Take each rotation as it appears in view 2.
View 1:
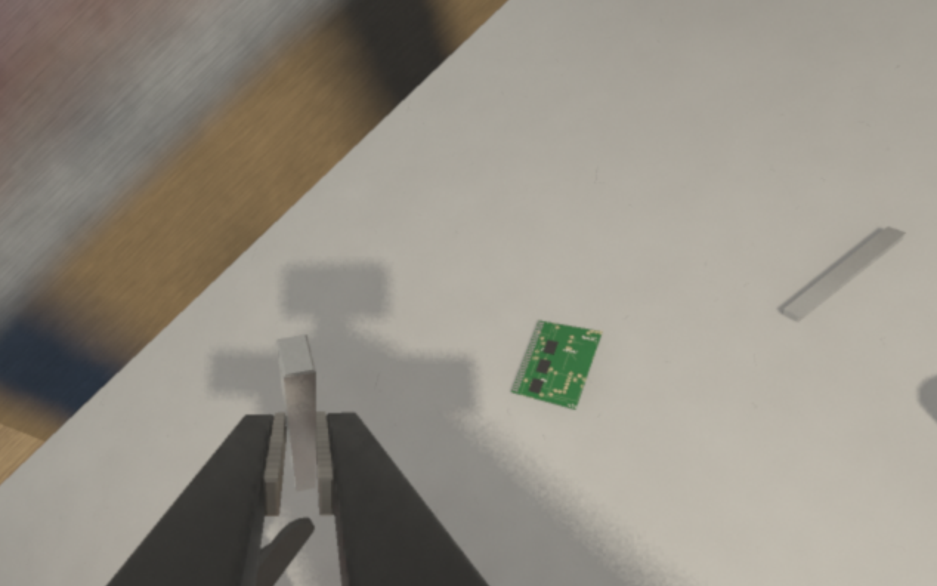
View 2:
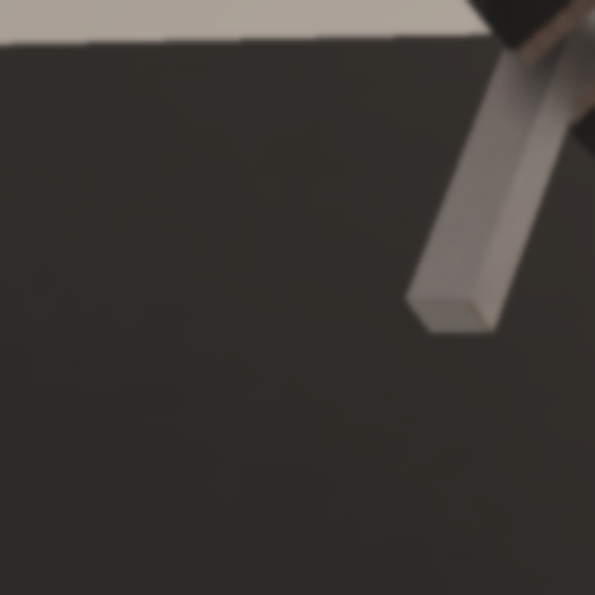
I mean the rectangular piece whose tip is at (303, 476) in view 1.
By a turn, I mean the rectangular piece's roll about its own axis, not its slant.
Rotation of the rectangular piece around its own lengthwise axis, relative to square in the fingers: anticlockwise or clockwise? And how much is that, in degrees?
10 degrees clockwise
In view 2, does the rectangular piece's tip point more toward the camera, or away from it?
toward
